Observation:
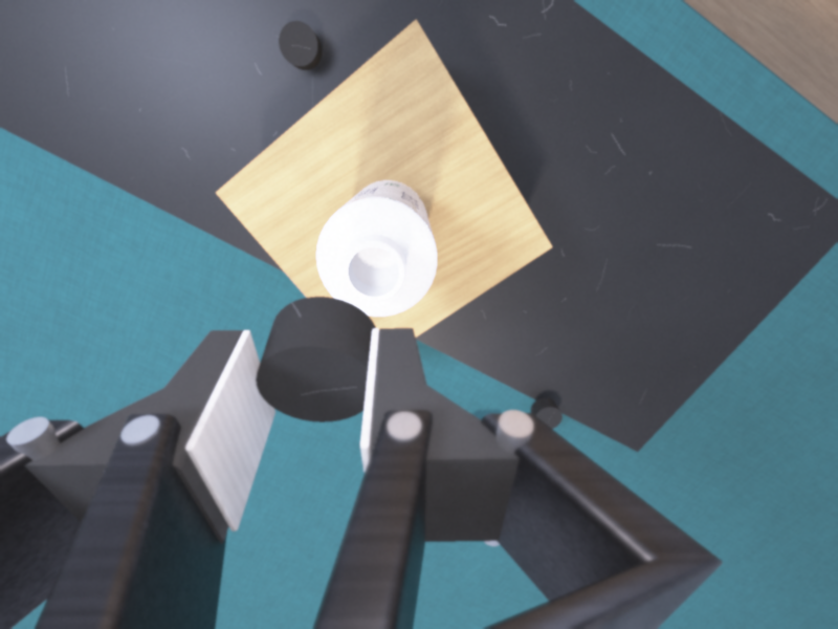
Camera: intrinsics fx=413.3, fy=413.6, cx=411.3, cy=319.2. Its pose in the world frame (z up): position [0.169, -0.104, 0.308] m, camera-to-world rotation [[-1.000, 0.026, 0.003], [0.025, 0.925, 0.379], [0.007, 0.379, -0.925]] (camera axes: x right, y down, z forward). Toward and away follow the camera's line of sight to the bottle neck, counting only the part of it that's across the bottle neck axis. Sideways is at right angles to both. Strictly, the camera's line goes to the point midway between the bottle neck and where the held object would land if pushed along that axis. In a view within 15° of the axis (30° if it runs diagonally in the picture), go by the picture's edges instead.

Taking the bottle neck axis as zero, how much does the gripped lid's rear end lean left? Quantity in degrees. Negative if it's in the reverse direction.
-8.4
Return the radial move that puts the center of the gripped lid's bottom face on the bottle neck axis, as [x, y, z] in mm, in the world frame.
[-7.3, -2.2, 0.0]
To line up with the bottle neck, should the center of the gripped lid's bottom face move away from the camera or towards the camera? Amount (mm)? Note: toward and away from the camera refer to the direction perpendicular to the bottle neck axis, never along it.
4.9 mm towards
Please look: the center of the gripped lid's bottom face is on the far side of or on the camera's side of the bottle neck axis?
far side
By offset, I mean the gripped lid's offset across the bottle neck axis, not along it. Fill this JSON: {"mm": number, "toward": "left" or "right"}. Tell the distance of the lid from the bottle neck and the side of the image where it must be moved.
{"mm": 5.8, "toward": "right"}
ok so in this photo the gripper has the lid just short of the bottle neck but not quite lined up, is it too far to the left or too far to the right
too far to the left
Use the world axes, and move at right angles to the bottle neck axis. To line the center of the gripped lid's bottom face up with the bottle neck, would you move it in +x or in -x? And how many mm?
7.3 mm -x
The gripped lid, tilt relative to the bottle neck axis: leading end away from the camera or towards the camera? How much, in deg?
17.7° towards
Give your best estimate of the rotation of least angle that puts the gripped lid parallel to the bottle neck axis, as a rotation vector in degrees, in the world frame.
[19, 1, 0]
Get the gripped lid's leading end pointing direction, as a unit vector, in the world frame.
[0.02, -0.33, -0.94]
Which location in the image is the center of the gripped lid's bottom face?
(326, 336)
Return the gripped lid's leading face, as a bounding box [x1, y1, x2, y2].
[272, 295, 378, 370]
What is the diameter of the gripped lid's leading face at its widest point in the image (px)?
106
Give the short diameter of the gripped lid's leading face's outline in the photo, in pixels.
74
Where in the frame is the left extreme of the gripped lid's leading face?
(273, 323)
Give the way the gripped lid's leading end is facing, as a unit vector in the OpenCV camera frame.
[-0.03, -0.67, 0.75]
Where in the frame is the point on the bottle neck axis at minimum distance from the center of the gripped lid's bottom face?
(358, 326)
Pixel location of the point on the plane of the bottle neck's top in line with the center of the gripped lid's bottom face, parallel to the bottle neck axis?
(351, 279)
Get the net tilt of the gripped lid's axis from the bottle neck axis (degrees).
19.5
